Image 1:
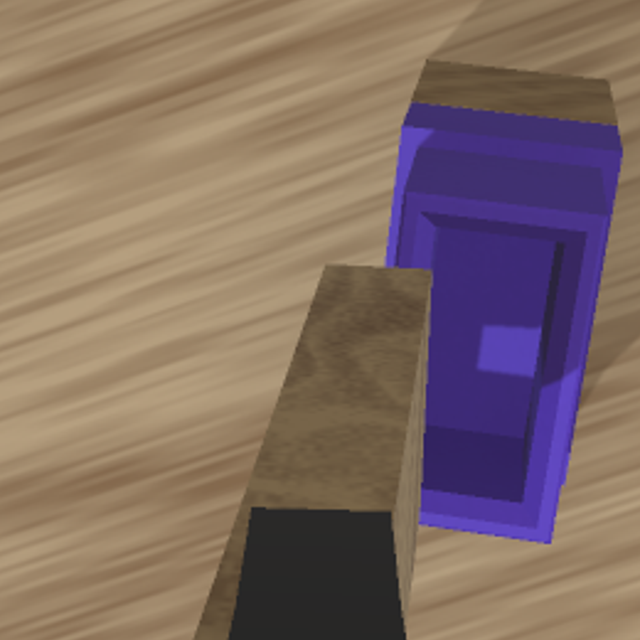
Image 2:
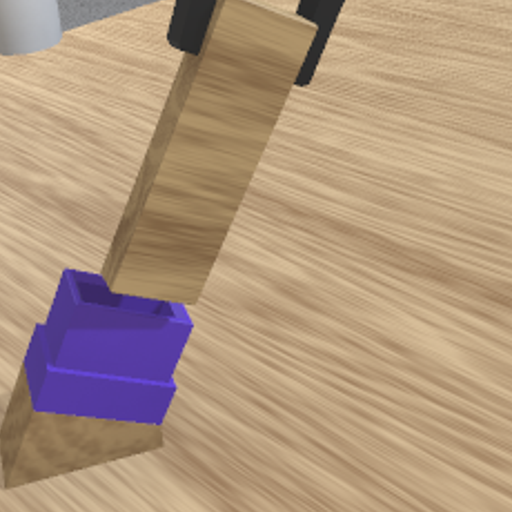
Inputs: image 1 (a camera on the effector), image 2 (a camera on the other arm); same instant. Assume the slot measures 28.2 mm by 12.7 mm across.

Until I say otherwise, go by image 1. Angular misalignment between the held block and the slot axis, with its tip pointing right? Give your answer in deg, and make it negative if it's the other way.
-0.9
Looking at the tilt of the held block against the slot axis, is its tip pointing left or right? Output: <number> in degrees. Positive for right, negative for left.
-0.9
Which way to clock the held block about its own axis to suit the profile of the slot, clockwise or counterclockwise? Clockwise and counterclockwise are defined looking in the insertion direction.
clockwise
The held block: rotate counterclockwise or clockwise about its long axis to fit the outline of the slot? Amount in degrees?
4.5 degrees clockwise
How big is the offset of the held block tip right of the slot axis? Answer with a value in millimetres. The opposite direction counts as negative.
-9.9
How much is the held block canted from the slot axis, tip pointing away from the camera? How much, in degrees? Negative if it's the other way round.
-1.2
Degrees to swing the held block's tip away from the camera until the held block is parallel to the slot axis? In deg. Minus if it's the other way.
1.2
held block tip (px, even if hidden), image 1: [374, 390]
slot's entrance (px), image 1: [479, 374]
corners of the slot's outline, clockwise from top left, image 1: [434, 231], [565, 247], [522, 510], [399, 492]
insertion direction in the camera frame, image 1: [0.17, -0.37, 0.91]
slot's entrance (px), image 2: [129, 295]
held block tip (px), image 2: [147, 290]
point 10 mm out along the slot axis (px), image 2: [140, 265]
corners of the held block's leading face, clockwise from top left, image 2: [102, 275], [180, 288], [192, 305], [111, 292]
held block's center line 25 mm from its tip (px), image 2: [181, 209]
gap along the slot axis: 7.8 mm
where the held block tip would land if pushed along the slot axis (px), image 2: [138, 314]
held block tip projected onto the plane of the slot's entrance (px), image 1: [381, 364]
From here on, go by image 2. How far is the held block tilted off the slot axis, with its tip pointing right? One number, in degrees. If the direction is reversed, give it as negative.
-0.8
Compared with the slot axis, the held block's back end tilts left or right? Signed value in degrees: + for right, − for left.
0.8
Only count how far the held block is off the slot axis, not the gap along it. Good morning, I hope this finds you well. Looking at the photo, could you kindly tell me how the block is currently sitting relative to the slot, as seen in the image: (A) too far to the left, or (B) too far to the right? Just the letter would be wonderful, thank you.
B
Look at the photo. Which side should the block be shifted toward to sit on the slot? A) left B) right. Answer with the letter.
A
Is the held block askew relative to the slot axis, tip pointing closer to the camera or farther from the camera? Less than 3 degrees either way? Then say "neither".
neither
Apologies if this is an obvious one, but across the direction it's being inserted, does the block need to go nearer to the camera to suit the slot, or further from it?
further
